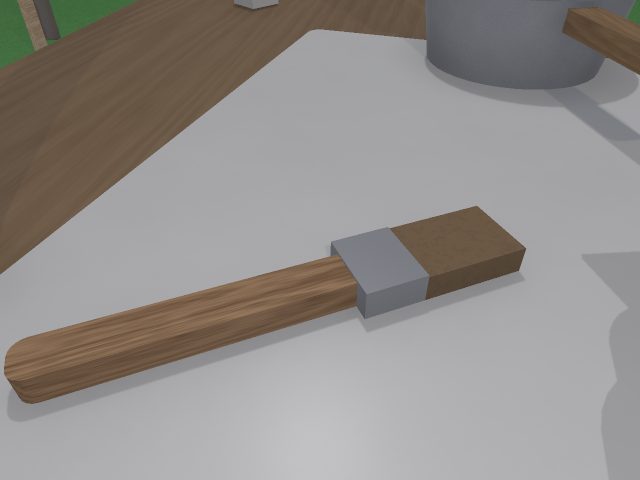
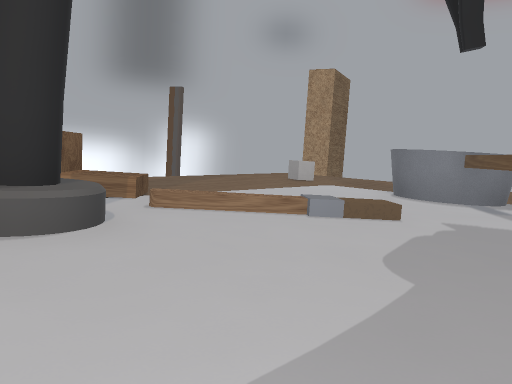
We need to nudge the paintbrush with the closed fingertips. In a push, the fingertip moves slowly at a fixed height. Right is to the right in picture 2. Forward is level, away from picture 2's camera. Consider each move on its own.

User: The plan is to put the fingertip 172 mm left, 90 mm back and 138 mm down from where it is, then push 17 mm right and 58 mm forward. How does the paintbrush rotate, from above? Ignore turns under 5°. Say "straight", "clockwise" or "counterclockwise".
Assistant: clockwise

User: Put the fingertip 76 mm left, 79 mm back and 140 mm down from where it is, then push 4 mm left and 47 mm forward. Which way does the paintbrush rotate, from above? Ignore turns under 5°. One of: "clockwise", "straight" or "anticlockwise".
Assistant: anticlockwise

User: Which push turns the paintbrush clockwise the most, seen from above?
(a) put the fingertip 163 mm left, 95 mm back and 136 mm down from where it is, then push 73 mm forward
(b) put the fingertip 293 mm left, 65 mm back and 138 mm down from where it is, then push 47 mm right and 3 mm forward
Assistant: (a)

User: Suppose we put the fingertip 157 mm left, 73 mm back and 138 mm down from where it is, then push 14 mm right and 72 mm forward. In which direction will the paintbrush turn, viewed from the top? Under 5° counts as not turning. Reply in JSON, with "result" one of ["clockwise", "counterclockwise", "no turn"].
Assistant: {"result": "clockwise"}

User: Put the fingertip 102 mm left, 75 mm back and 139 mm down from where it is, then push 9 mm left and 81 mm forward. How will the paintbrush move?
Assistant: It slides, and turns counterclockwise by about 35° (seen from above).

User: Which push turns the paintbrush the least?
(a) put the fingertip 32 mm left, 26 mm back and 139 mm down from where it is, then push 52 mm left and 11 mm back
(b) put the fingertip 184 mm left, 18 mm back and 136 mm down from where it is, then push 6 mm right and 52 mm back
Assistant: (a)

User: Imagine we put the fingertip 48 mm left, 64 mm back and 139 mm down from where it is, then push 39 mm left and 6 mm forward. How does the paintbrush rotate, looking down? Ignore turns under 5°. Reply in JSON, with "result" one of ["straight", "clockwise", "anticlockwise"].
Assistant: {"result": "straight"}

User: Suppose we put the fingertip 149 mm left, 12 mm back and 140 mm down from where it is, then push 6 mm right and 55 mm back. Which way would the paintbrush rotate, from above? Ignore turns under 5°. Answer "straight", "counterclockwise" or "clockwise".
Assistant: clockwise

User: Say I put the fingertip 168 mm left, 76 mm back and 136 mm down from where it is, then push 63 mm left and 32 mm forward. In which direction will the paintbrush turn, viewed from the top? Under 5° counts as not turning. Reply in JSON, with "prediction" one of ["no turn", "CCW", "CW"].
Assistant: {"prediction": "CW"}

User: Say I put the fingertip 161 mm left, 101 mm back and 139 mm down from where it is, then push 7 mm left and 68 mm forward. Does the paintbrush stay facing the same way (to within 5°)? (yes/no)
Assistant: no
